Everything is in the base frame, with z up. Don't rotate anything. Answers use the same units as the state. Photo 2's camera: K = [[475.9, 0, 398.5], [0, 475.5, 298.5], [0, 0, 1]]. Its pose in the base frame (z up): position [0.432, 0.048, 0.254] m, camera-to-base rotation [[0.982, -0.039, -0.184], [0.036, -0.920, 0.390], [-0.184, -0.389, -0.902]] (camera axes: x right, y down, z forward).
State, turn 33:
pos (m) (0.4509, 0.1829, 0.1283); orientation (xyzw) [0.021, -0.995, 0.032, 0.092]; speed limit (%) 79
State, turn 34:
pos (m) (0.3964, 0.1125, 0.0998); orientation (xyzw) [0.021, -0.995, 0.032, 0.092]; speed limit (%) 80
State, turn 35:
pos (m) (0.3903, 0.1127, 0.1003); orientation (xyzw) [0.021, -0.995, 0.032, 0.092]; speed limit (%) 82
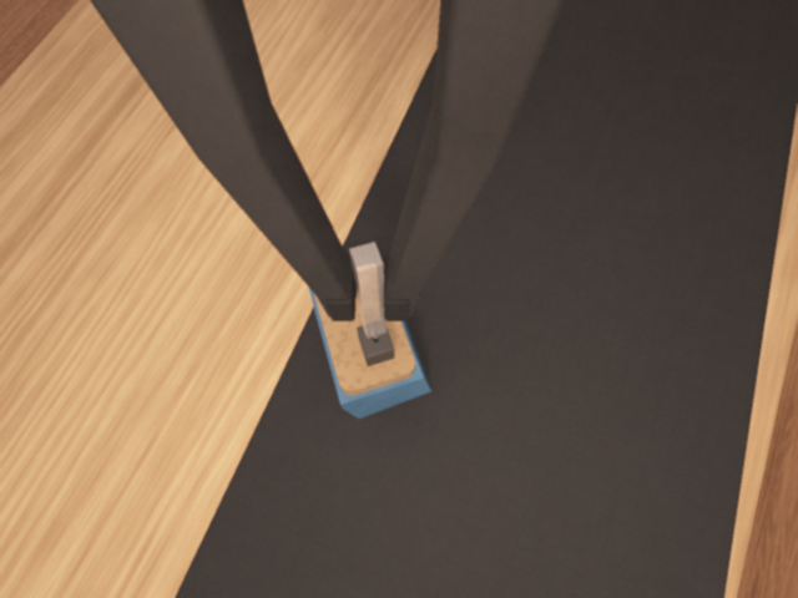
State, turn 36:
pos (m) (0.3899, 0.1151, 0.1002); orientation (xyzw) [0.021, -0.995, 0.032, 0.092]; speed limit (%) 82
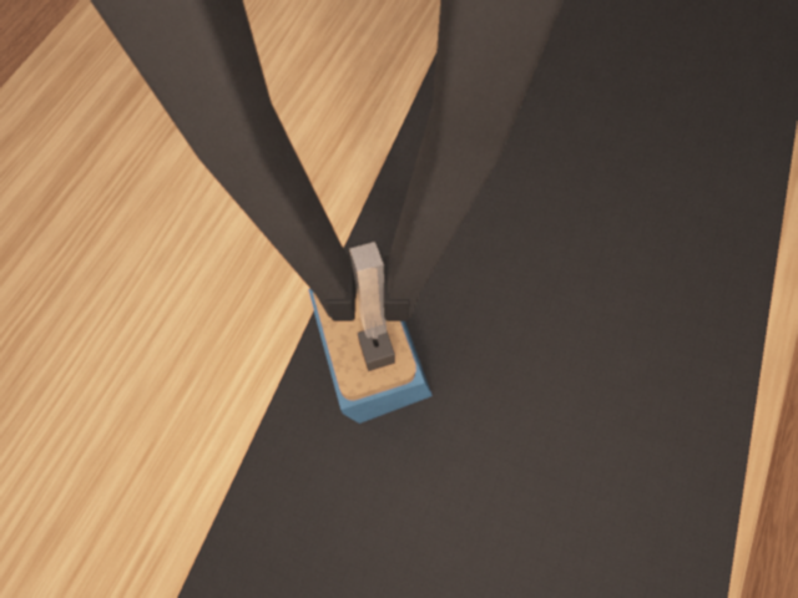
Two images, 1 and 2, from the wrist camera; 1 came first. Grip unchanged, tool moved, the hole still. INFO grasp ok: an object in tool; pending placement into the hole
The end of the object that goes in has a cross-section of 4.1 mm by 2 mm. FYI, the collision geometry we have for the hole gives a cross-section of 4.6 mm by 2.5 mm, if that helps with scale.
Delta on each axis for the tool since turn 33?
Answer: (-0.0610, -0.0678, -0.0281)
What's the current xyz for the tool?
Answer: (0.3899, 0.1151, 0.1002)
